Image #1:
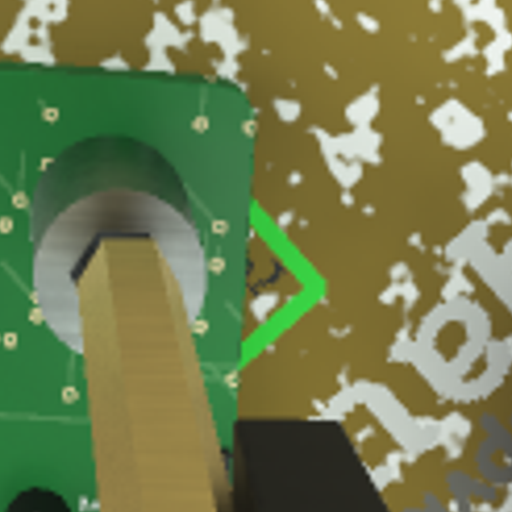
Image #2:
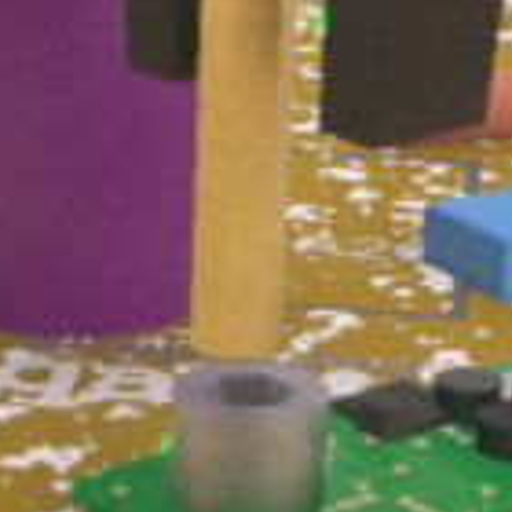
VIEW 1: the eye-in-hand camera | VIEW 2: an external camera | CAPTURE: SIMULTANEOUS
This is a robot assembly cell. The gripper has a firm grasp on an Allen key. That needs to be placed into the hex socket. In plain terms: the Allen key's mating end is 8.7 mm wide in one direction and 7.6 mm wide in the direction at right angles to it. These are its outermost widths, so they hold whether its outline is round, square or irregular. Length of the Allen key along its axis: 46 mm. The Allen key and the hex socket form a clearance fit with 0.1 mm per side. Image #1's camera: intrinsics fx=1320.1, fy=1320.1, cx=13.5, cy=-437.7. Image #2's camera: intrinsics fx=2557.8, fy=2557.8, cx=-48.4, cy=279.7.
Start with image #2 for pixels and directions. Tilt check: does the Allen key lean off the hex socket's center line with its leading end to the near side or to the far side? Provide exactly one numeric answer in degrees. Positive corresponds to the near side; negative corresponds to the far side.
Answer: 0.0
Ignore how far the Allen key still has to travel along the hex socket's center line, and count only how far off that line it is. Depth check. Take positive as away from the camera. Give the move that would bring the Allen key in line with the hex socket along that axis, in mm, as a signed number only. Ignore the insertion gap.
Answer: +1.2
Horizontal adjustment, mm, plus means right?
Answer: 1.6 mm
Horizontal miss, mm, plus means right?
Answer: -1.6 mm
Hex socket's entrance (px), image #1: (120, 276)
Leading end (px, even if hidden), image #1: (127, 281)
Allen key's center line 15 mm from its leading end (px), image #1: (146, 390)
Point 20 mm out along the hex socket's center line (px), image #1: (144, 421)
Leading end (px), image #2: (235, 349)
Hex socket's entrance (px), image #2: (251, 390)
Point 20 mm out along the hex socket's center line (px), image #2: (259, 192)
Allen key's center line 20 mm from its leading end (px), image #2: (243, 148)
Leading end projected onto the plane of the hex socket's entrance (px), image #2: (233, 394)
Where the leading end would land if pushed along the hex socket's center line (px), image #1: (122, 253)
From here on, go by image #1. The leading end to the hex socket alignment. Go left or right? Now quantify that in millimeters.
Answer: 0.6 mm left
